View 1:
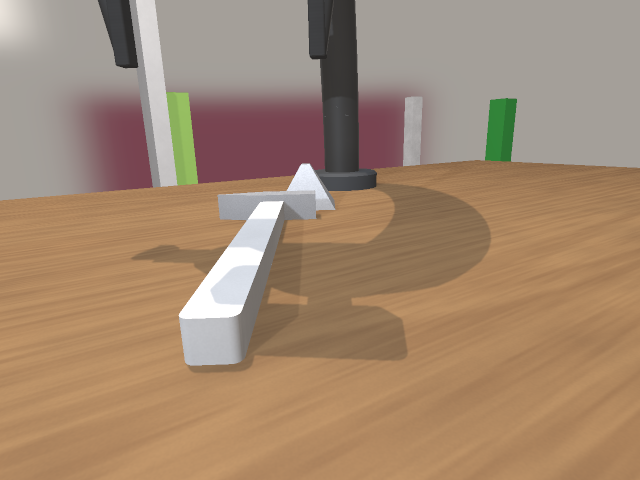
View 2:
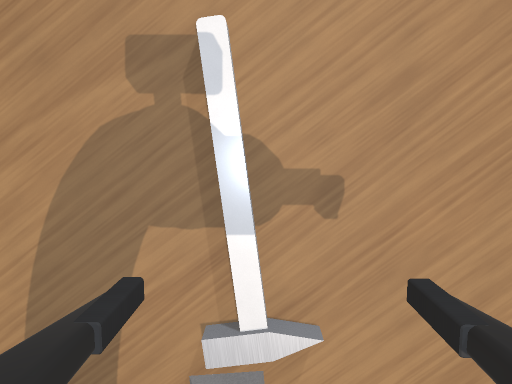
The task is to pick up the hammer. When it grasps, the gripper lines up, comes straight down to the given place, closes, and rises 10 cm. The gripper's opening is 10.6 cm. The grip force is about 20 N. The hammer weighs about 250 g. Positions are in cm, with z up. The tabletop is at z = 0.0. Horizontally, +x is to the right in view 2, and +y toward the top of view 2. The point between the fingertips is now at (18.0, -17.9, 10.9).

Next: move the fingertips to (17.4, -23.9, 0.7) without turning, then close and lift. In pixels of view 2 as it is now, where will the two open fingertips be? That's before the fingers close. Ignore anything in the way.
(185, 318) and (336, 319)

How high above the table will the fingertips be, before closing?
0.7 cm

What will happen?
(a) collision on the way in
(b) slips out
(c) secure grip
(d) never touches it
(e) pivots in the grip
c

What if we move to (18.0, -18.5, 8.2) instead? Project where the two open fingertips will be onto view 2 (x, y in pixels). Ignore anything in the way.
(162, 281) and (384, 282)

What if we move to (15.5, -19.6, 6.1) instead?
(128, 287) and (324, 288)

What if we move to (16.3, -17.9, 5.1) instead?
(148, 250) and (336, 251)

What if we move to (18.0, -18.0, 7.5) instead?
(166, 265) and (379, 266)

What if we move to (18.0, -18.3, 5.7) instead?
(174, 261) and (369, 262)

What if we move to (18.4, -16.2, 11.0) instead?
(152, 248) and (420, 249)
